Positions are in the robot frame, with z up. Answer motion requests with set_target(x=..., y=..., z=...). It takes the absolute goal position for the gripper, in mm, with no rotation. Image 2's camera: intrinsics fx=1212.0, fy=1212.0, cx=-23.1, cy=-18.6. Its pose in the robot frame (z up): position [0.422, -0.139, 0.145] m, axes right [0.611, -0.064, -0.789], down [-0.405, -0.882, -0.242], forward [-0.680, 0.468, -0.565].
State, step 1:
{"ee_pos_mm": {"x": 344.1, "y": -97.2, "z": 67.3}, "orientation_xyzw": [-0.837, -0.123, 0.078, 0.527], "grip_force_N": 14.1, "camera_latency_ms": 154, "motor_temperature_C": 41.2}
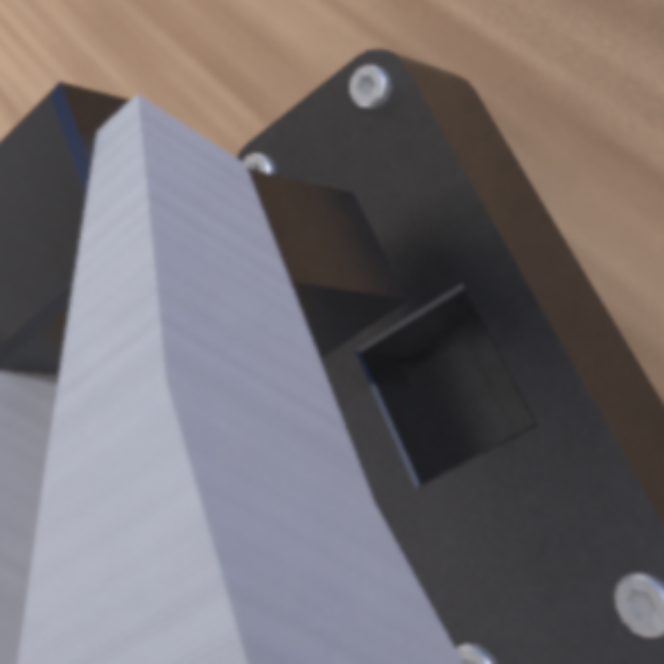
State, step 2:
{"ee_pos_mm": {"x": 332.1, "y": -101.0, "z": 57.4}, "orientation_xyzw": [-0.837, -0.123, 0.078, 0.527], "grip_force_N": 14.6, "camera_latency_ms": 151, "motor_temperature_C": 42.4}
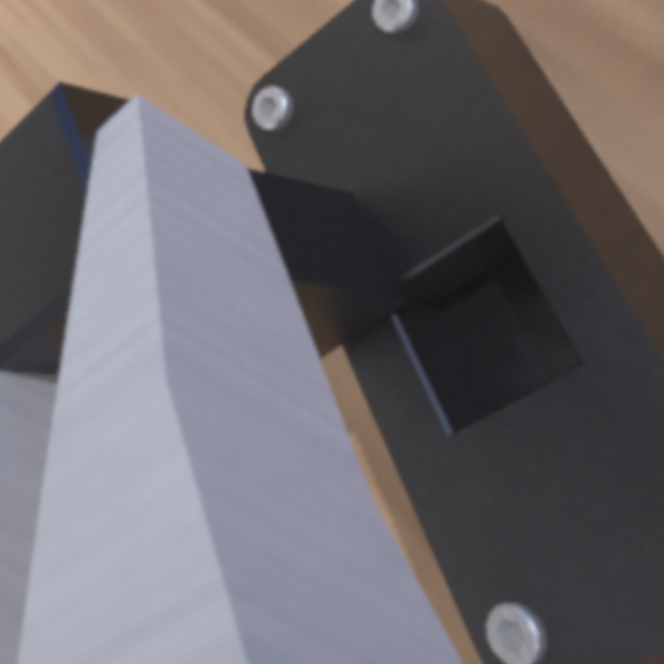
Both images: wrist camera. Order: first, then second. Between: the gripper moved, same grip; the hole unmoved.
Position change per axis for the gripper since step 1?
{"x": -12.0, "y": -3.8, "z": -9.9}

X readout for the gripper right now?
332.1 mm
